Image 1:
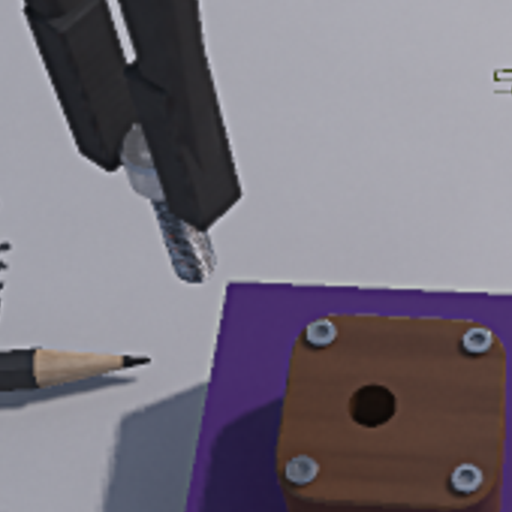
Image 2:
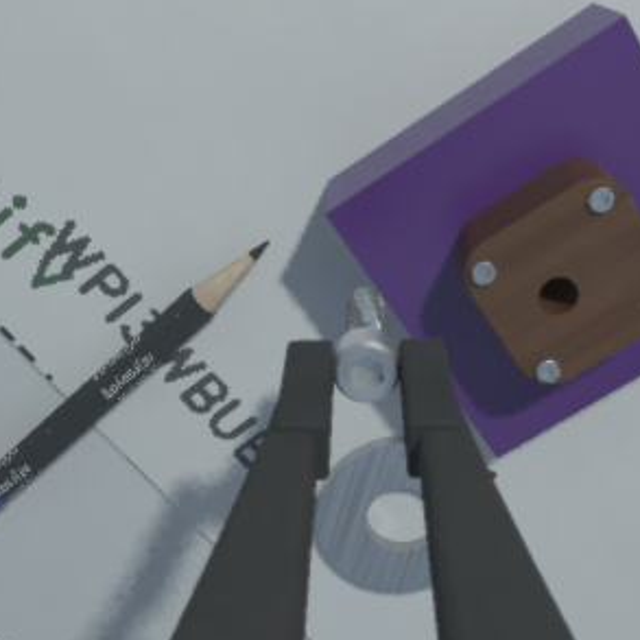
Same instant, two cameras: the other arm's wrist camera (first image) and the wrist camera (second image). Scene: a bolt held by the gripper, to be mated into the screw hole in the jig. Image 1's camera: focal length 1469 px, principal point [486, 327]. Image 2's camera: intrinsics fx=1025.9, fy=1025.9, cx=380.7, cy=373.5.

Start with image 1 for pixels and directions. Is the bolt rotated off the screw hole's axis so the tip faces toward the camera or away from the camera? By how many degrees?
0°
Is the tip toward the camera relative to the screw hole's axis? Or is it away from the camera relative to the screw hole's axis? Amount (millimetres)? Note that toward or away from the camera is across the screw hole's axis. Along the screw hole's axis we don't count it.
Away, 34.6 mm
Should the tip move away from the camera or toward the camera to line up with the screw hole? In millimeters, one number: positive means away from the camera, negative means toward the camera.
-34.6
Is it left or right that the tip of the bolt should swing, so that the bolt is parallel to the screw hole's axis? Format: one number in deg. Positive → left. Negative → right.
0
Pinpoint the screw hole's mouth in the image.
[372, 405]
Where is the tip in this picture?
[196, 267]
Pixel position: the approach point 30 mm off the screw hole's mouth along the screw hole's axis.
[357, 317]
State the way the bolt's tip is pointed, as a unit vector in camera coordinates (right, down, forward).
[0.01, 0.52, 0.85]
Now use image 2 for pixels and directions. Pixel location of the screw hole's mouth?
[558, 296]
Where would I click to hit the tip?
[365, 304]
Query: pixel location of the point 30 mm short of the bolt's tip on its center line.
[366, 359]
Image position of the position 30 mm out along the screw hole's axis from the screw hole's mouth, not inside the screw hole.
[585, 348]
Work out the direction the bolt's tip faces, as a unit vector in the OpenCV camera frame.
[-0.02, -0.41, 0.91]
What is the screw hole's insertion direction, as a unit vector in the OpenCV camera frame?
[-0.02, -0.41, 0.91]
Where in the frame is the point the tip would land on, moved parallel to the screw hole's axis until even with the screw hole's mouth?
[365, 294]
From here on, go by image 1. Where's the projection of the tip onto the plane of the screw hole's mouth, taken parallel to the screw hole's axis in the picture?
[201, 285]
